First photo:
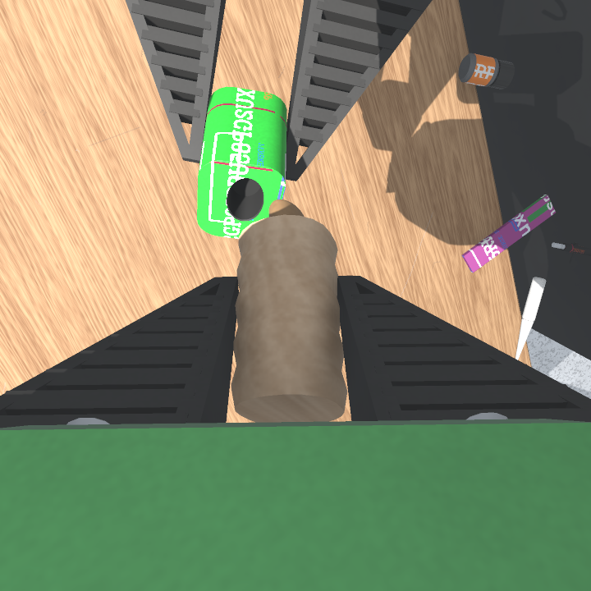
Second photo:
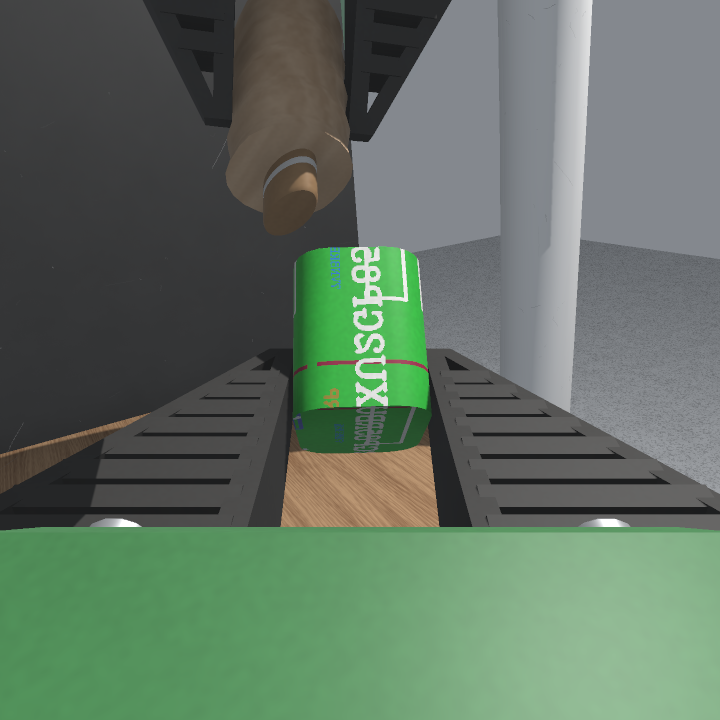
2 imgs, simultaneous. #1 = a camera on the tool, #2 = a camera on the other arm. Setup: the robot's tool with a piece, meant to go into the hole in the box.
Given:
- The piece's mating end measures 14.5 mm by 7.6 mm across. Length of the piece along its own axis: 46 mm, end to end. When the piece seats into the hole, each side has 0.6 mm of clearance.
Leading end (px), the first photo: (288, 217)
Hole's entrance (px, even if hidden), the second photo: (348, 285)
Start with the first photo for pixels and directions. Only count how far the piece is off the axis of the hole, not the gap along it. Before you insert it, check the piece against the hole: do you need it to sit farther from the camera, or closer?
Farther
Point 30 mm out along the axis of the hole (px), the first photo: (237, 302)
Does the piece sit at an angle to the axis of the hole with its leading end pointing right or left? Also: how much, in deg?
Left, 1°
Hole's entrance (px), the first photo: (245, 200)
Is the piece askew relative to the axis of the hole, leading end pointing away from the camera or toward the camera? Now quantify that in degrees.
Toward, 2°
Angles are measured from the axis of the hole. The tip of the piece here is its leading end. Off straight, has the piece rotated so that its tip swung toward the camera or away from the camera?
Toward the camera
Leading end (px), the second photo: (289, 214)
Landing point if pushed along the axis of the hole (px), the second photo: (289, 264)
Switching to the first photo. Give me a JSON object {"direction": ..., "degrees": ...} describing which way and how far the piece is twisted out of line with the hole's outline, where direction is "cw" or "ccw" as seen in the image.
{"direction": "ccw", "degrees": 32}
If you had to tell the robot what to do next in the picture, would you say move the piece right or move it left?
I'd say move it left.
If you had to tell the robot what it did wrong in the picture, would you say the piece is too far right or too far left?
I'd say it's too far right.
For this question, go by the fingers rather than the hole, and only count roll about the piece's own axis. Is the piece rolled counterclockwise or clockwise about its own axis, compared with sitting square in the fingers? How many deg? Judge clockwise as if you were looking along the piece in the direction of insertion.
Counterclockwise, 22°
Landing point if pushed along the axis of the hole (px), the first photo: (288, 185)
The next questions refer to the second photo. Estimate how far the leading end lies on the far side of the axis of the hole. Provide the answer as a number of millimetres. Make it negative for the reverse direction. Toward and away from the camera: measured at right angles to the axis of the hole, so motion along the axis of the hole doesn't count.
-7.4
